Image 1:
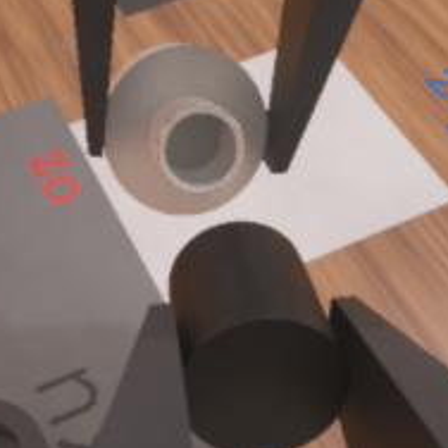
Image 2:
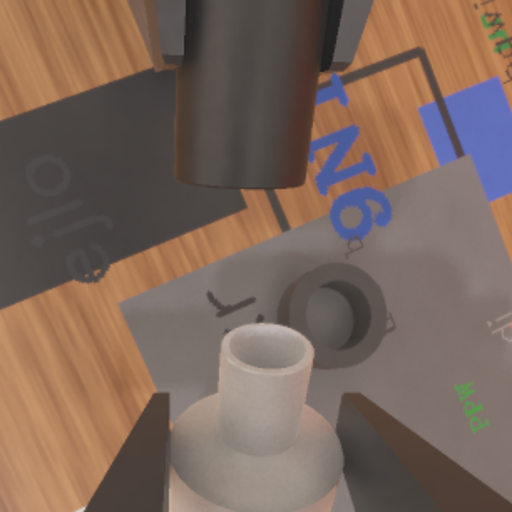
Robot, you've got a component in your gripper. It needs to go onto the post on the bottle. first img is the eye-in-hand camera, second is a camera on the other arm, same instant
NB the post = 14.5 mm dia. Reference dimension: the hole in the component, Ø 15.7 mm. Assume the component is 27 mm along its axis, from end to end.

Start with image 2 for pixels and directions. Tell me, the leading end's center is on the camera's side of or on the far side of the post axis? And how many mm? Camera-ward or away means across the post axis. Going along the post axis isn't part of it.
15.1 mm to the far side
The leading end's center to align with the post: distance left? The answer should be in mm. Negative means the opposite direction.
-6.7
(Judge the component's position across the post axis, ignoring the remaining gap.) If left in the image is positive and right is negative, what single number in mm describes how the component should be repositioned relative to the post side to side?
-6.7 mm
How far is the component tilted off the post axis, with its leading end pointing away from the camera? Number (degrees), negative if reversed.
-11
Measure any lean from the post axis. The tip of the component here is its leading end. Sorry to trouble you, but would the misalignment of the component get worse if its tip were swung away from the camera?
No
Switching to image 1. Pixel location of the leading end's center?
[236, 282]
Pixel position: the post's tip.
[201, 150]
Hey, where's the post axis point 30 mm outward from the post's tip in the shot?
[232, 184]
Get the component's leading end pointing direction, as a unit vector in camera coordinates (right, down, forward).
[-0.03, -0.53, 0.85]
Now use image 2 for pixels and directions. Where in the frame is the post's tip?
[267, 346]
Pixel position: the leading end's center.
[239, 181]
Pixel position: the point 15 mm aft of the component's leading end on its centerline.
[247, 66]
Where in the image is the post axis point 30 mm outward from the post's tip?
[293, 137]
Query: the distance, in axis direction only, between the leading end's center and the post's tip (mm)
20.0
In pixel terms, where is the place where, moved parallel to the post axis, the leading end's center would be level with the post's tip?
[231, 297]
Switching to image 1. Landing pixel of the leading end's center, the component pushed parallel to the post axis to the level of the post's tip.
[215, 246]
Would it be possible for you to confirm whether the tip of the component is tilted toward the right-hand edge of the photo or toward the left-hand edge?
It is tilted toward the right-hand edge.
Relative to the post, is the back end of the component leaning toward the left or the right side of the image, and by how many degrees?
Toward the left side, 3 degrees
